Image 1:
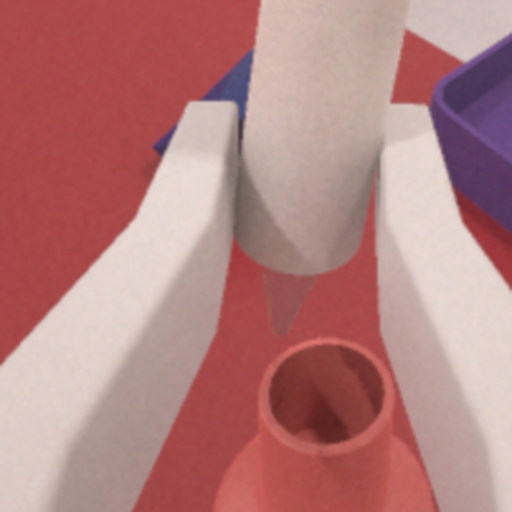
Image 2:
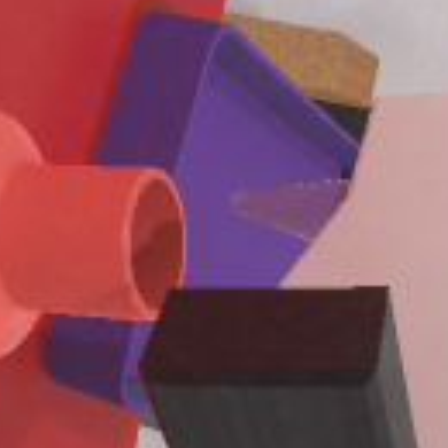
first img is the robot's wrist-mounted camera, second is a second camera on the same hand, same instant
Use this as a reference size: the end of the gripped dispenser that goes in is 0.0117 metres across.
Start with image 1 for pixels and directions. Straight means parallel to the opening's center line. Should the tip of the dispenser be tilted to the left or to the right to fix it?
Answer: The tip should be tilted to the right.

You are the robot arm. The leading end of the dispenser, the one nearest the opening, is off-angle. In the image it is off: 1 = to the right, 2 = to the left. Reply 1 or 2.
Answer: 2

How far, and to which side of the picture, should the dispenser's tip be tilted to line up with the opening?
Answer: 7° to the right

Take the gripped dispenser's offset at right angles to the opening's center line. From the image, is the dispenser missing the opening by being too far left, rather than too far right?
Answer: Yes

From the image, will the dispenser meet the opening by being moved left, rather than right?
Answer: No

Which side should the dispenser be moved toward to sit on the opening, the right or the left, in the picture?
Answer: right
